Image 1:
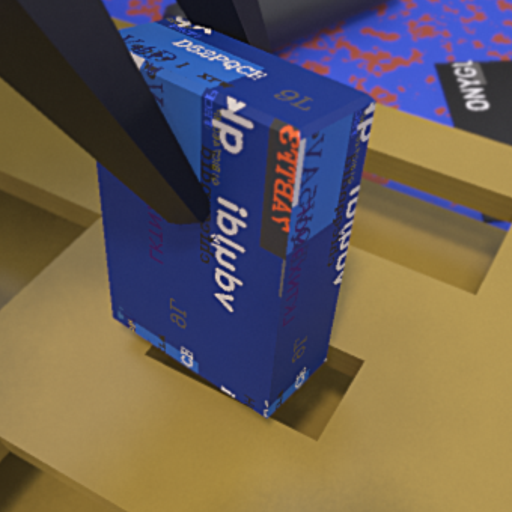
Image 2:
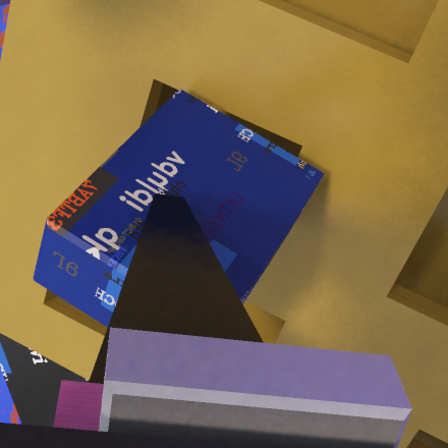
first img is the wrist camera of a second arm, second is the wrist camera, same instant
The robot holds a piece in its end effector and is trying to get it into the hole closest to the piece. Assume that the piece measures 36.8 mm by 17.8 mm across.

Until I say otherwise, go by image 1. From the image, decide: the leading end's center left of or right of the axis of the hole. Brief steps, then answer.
Leading end at [219, 342], hole at [254, 357]
Gap along the axis ≈ 2.1 mm
Pushed straight in, it lands at [220, 348]
Its miss has a component of 31.5 px left
Scale that way ≈ 5.34 px/mm
Offset = 31.5 / 5.34 = 5.9 mm
Answer: left
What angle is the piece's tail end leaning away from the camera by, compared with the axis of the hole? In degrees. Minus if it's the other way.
9
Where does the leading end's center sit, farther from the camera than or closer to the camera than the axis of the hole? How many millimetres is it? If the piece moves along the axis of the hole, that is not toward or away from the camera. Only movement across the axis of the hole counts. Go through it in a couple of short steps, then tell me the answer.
Image 1: leading end at [219, 342], hole at [254, 357]
Image 2: leading end at [239, 157], hole at [214, 147]
Let g be the gap along the axis, d the offset away from image 1's camera, and s the offset to the right in image 1
s ≈ -5.9 mm
In image 1 it looks 4.0 mm out along the axis: 0.54 g + 0.84 d + 0.04 s = 4.0
In image 2 it looks 5.5 mm across the axis (down is positive): 0.94 d - 0.35 s = 5.5
Solving: g = 2.2 mm, d = 3.7 mm
Answer: farther, 3.7 mm
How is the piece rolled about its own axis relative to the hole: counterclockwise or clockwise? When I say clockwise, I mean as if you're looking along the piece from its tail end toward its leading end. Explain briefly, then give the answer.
Across its leading end, its midline runs from [151, 300] to [293, 388]
Matched to the hole, that would run from [144, 306] to [299, 382]
So it's rolled about 6° clockwise
Answer: clockwise
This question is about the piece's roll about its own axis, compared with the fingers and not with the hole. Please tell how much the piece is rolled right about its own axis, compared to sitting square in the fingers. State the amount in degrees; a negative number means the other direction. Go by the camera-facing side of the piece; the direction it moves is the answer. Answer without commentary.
-16
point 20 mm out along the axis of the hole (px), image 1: [243, 292]
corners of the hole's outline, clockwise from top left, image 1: [201, 287], [365, 360], [317, 441], [144, 354]
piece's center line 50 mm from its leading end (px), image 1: [229, 88]
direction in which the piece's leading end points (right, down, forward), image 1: [-0.15, 0.76, 0.63]
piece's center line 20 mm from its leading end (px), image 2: [200, 205]
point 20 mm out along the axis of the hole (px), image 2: [181, 176]
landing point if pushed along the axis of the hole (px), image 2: [242, 154]
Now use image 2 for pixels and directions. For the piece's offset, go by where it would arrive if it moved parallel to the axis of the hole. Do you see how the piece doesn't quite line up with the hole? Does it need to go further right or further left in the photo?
It needs to go further left.
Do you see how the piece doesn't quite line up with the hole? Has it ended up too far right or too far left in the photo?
It's ended up too far right.
